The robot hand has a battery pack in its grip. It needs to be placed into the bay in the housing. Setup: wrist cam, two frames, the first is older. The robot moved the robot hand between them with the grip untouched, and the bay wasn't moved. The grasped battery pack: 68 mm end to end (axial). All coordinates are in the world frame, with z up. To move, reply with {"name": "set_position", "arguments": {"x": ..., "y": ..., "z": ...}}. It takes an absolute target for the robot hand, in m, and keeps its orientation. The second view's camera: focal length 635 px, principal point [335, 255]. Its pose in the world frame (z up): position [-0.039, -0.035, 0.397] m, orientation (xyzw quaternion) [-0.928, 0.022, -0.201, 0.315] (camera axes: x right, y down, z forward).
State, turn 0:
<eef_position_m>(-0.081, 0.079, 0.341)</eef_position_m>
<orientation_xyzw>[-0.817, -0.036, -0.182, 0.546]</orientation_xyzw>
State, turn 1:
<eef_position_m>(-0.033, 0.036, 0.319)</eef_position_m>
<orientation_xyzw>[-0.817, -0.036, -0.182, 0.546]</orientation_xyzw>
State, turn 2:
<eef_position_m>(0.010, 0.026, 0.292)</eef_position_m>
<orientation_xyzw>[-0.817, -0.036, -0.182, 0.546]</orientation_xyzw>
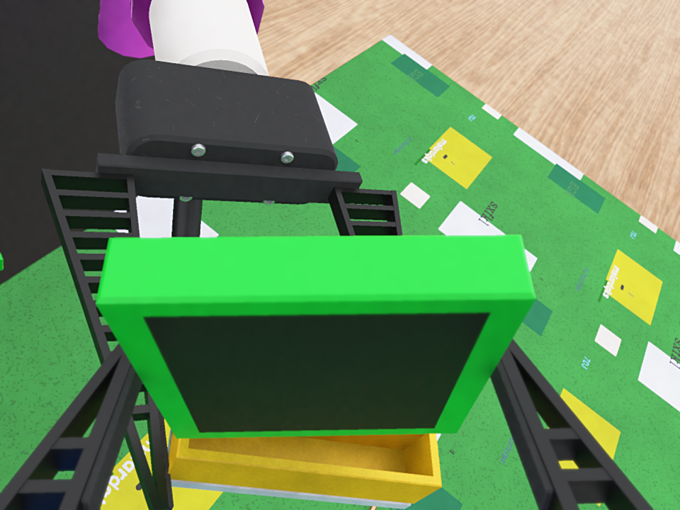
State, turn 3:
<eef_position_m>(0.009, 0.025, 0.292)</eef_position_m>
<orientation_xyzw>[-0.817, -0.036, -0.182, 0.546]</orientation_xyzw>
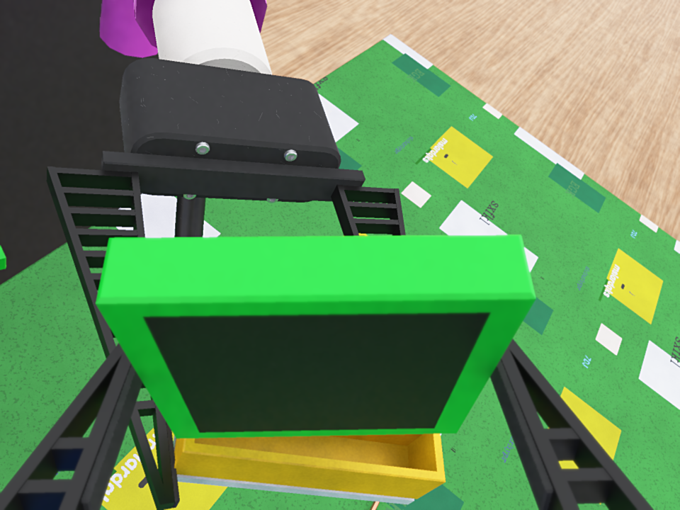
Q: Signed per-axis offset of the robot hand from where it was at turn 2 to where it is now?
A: (-0.001, -0.001, 0.000)
